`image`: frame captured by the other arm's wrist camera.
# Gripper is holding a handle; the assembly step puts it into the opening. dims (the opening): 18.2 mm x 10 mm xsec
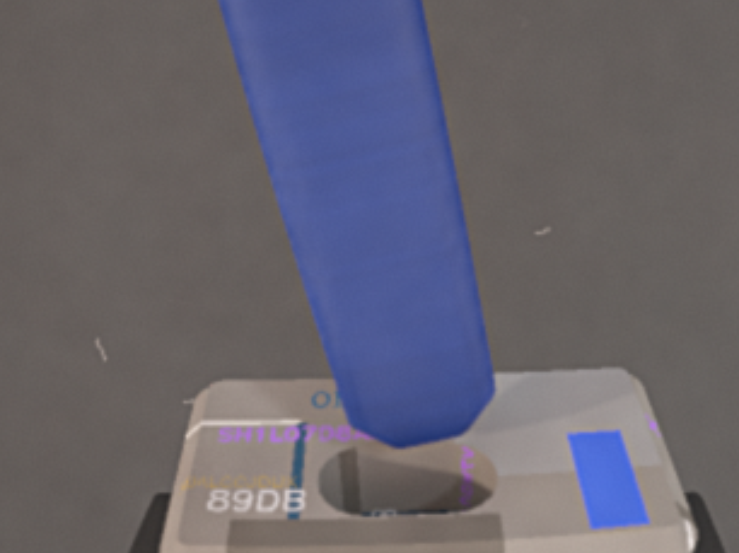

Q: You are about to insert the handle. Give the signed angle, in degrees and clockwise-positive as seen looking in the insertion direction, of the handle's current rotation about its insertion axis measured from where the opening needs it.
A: -3.7°
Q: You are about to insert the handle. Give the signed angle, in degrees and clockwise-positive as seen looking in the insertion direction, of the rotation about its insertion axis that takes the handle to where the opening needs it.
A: +3.7°
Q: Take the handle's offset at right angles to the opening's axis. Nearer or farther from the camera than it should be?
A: farther
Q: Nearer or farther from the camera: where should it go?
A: nearer
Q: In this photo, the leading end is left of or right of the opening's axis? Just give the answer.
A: right
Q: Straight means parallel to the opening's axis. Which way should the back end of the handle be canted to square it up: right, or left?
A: It should be canted right.
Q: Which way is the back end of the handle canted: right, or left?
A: It's canted left.
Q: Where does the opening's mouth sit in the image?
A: [407, 478]
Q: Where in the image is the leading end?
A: [428, 429]
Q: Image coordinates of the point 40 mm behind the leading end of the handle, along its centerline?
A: [332, 49]
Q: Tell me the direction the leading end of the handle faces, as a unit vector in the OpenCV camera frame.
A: [0.19, 0.83, 0.52]
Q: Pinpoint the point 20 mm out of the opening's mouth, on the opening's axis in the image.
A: [404, 316]
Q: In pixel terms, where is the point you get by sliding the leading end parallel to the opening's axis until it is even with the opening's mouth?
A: [428, 454]
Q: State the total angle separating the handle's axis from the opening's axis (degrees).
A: 10.6°
